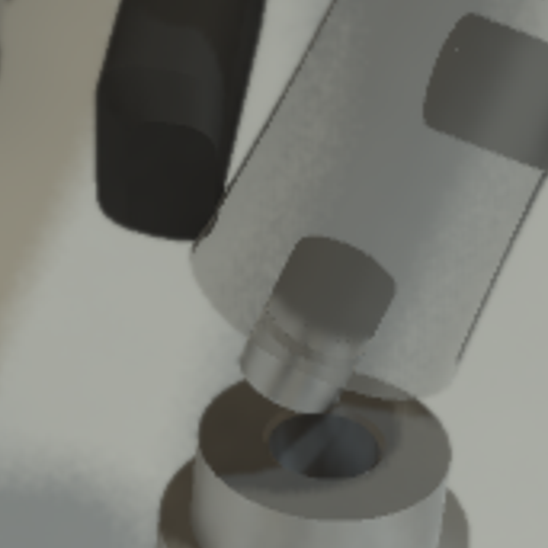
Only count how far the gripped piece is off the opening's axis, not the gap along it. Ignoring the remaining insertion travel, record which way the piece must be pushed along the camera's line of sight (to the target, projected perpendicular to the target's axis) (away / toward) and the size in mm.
Away, 1.2 mm
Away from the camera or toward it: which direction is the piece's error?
Toward the camera.
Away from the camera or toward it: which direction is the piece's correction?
Away from the camera.
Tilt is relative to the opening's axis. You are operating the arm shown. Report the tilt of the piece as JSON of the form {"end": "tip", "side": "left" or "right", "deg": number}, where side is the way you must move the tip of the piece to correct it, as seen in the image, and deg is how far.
{"end": "tip", "side": "right", "deg": 19}
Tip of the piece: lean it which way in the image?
Right
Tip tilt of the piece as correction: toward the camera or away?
As correction, the tip should be tilted 7° away from the camera.
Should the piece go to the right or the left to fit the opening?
It should go to the right.
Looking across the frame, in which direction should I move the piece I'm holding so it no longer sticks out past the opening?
To the right.
